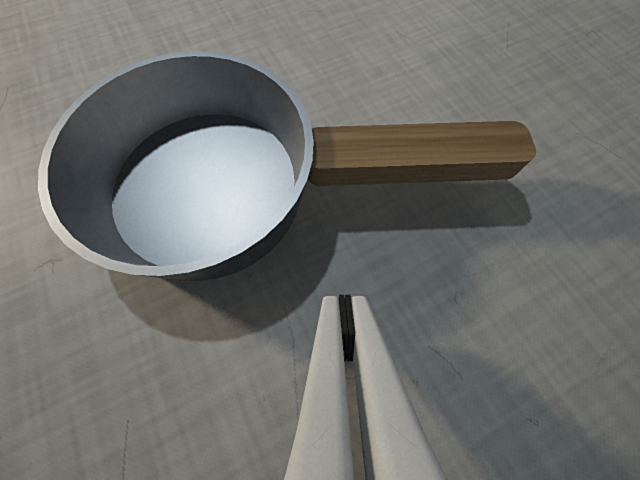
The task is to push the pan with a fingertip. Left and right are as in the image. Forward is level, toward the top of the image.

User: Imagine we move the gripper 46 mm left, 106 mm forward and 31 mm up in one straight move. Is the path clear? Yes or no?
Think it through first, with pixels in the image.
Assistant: Path of the gripper's tip: (343, 308) to (235, 45)
Height above the table: 17 mm to 48 mm
After 36 mm, a finger hits the pan at (288, 212).
Answer: No
